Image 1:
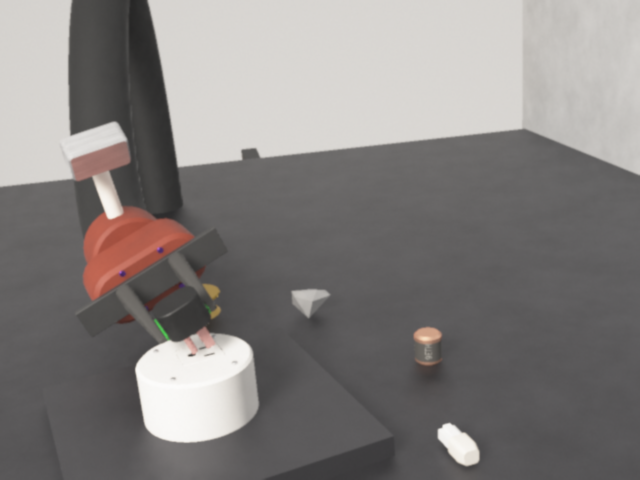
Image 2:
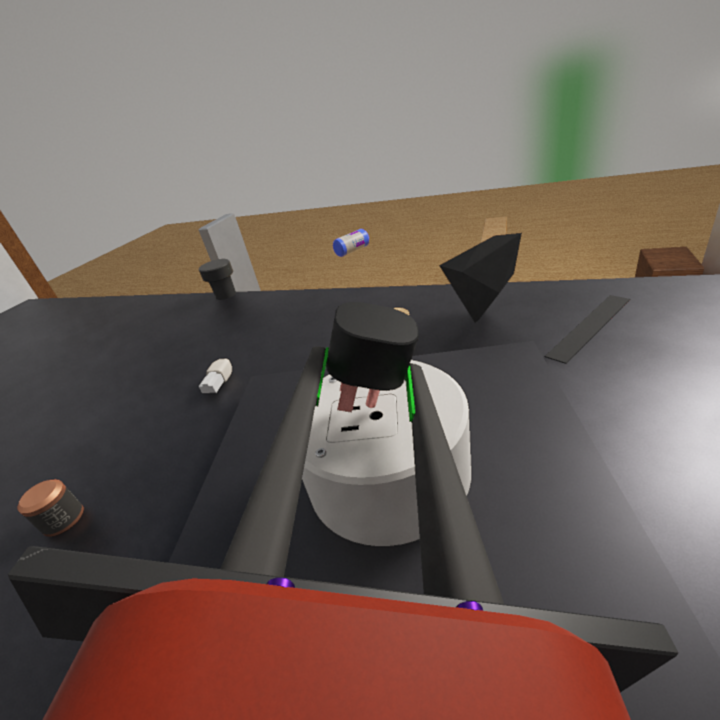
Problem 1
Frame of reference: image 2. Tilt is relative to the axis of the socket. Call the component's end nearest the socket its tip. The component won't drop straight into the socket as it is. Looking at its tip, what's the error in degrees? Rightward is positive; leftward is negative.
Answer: -21°
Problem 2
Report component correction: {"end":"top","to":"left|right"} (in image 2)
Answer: {"end":"top","to":"left"}
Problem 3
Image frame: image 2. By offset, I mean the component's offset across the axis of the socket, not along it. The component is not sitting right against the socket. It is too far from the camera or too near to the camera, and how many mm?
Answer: Too far from the camera, by 3.6 mm.
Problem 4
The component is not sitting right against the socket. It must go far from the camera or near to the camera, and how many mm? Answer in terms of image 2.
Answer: Near to the camera, by 3.6 mm.
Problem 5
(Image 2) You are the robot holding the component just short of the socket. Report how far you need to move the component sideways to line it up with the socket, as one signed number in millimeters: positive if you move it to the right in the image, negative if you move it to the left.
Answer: +1.0 mm
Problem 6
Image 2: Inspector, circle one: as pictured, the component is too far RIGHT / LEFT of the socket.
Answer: Left
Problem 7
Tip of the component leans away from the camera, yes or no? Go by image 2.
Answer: Yes
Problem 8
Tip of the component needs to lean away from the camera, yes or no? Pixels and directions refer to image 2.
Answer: No
